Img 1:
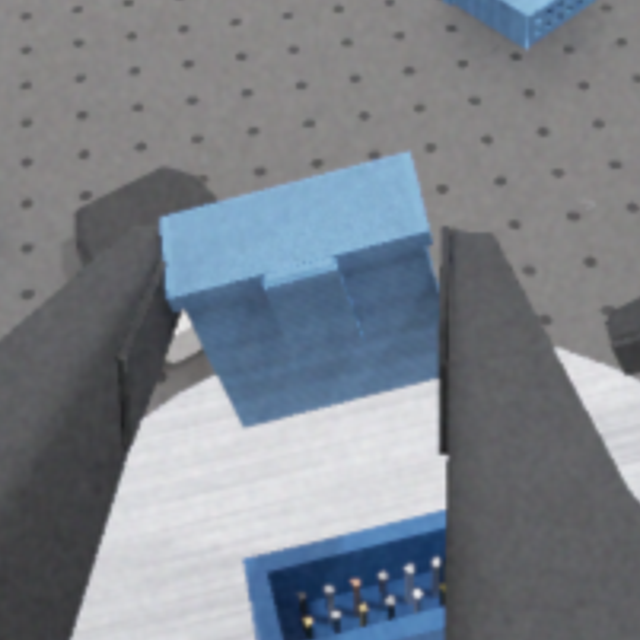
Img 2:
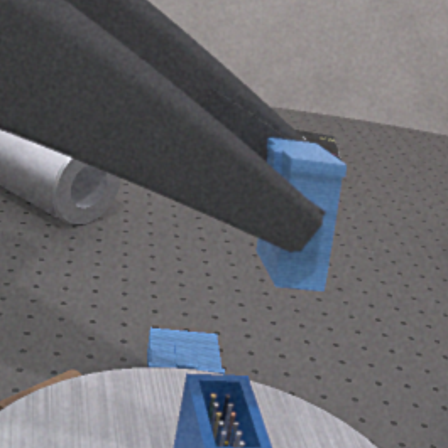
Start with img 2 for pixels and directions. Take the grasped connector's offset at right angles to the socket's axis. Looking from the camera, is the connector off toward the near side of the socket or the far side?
Far side
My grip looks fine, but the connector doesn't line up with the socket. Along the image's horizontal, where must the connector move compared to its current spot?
To the left of it.
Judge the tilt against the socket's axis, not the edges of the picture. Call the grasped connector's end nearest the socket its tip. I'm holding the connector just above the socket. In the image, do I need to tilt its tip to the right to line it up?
No
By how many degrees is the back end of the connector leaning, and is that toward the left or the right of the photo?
3°, toward the left.
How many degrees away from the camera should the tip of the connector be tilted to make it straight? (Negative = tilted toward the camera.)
10°
